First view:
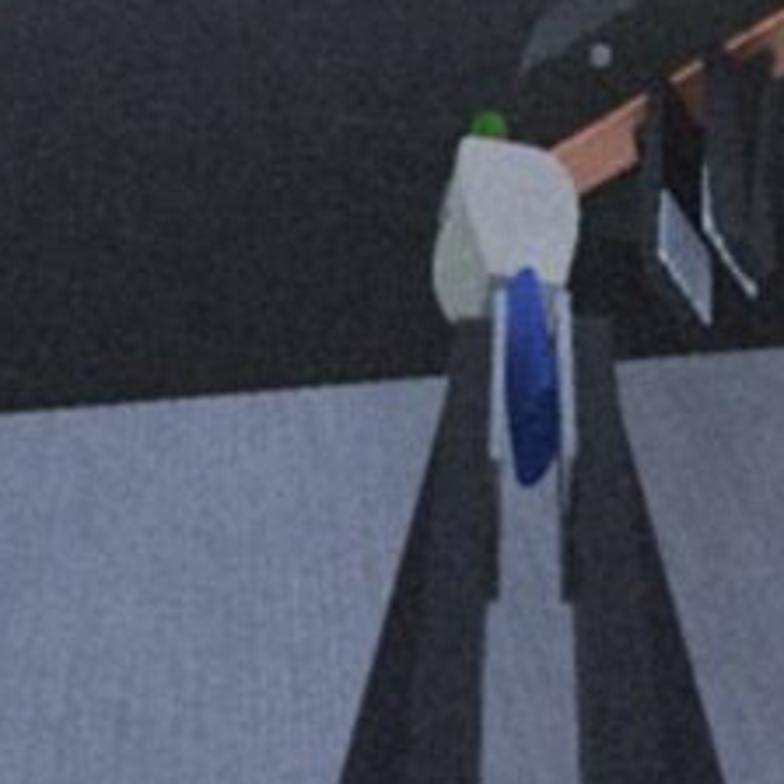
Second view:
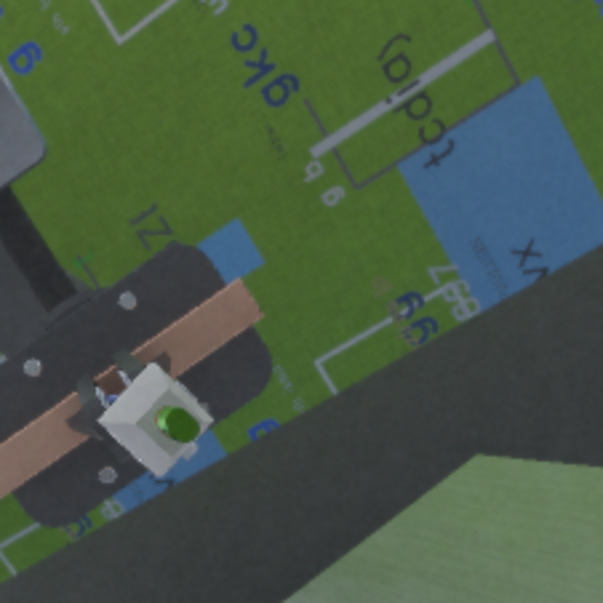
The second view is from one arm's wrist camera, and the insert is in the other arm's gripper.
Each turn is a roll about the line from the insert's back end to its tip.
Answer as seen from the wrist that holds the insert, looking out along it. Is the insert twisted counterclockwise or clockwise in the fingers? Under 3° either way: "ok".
clockwise

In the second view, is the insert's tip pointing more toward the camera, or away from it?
toward
